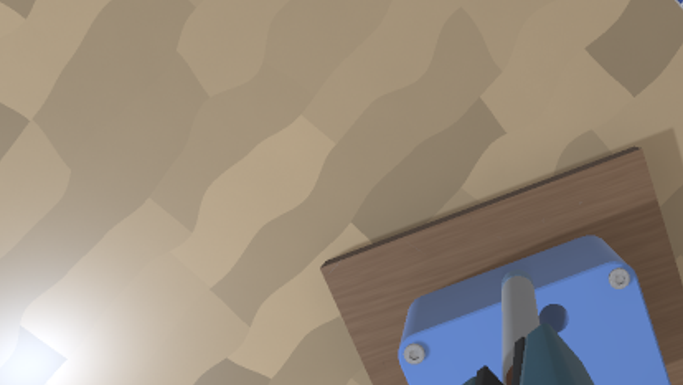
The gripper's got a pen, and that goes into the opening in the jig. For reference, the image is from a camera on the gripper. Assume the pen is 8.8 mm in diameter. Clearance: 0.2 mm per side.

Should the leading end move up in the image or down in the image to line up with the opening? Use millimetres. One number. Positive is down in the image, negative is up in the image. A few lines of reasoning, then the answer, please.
Leading end at (517, 284), opening at (553, 318)
Gap along the axis ≈ 13.6 mm
Pushed straight in, it lands at (514, 274)
Its miss has a component of 45.1 px up in the image
Scale that way ≈ 3.28 px/mm
Offset = 45.1 / 3.28 = 13.8 mm
So: 13.8
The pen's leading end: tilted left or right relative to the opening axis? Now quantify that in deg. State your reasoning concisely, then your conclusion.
Leading end at (517, 284)
30 mm back along its center line: (519, 313)
If it were straight, that would be at (525, 310)
The difference has a component of 5.8 px left
At about 4.08 px/mm, that's 5.8 / 4.08 = 1.4 mm
Its tail end leans asin(1.4 / 30) = 3° that way, so its leading end points right
So: right, 3°
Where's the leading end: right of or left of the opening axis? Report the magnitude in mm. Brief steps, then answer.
Leading end at (517, 284), opening at (553, 318)
Gap along the axis ≈ 13.6 mm
Pushed straight in, it lands at (514, 274)
Its miss has a component of 39.3 px left
Scale that way ≈ 3.34 px/mm
Offset = 39.3 / 3.34 = 11.8 mm
So: left, 11.8 mm
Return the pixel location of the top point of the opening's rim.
(553, 303)
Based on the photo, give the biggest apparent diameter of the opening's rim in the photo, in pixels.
30 px
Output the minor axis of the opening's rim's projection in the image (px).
29 px
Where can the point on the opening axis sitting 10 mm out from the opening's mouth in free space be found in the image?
(557, 327)
